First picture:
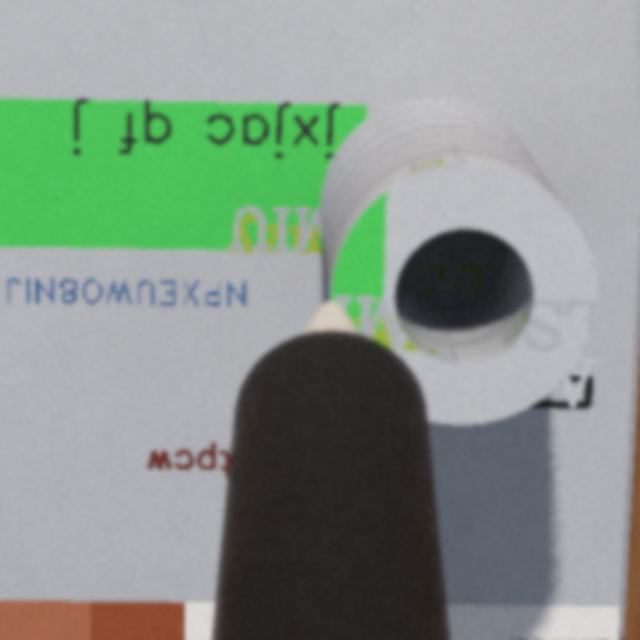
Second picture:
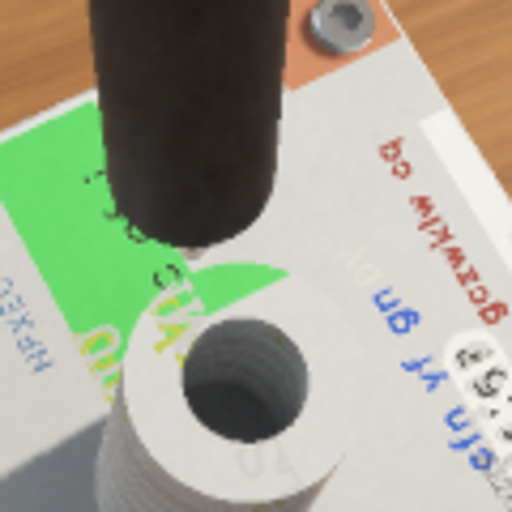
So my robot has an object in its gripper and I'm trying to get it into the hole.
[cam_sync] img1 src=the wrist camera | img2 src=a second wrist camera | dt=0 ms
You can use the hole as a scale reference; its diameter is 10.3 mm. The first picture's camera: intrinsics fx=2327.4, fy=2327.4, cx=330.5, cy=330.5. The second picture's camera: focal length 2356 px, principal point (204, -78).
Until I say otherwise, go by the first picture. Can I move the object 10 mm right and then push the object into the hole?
No. Tilt the object's back end 6.3 deg up in the image, pivoting on its leading end. Then make that move, and push it straight in.
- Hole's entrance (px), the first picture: (464, 297)
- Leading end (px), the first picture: (330, 314)
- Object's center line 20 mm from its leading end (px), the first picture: (330, 422)
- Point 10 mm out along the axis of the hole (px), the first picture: (476, 330)
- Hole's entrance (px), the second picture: (245, 379)
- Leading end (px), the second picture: (192, 249)
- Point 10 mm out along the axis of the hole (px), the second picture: (261, 342)
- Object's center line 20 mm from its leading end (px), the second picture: (191, 165)
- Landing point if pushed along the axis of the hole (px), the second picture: (185, 273)
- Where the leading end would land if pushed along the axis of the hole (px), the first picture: (328, 295)
